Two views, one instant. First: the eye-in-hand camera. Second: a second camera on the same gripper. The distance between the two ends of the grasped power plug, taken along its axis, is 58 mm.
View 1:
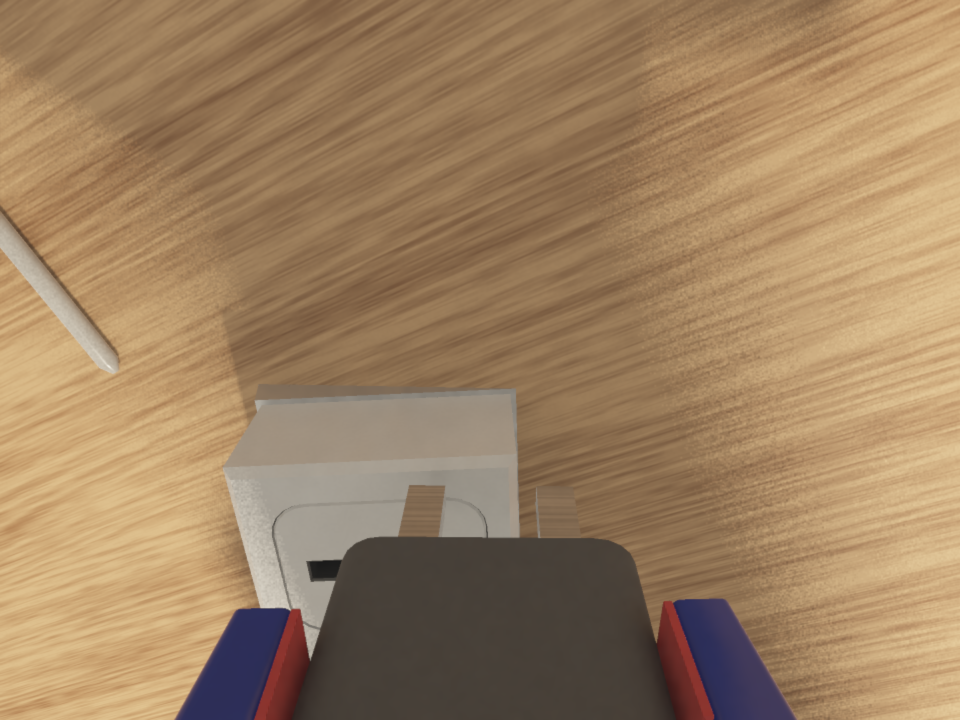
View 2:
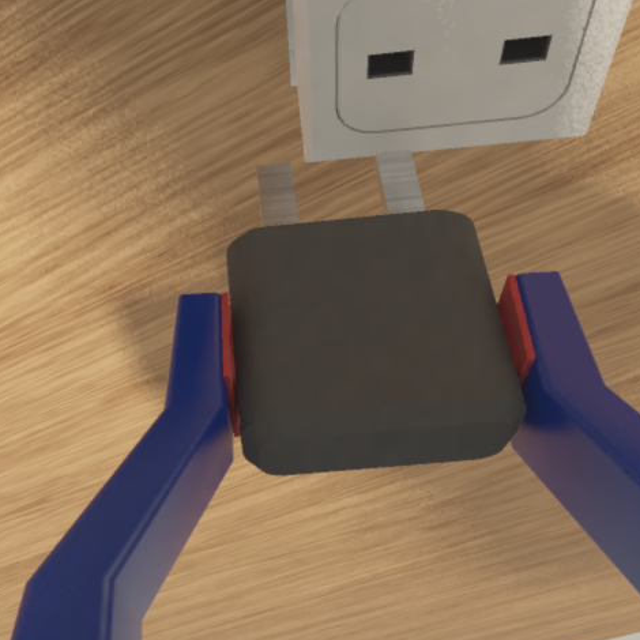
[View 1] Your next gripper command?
Tilt the grasped power plug's rear end 2° right, pivoting on its tip. Move the grasped power plug 18.1 mm left and 22.1 mm away from the camera. Then slide it straight in.

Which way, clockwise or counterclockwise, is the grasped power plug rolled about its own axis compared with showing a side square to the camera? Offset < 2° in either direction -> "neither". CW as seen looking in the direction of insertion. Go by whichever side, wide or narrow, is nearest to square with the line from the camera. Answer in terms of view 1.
neither
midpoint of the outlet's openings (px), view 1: [385, 568]
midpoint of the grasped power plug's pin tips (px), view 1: [490, 493]
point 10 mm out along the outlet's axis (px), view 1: [377, 609]
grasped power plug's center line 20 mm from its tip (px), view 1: [488, 580]
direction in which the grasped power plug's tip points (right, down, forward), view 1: [0.02, -0.44, 0.90]
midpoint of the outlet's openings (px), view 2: [457, 57]
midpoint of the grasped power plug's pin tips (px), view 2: [332, 163]
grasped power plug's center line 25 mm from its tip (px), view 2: [351, 271]
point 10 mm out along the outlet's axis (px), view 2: [467, 100]
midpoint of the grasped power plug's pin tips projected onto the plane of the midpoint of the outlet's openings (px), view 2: [330, 149]
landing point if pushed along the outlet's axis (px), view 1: [490, 481]

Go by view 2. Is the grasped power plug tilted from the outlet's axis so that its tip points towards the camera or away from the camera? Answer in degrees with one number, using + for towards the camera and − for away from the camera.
0
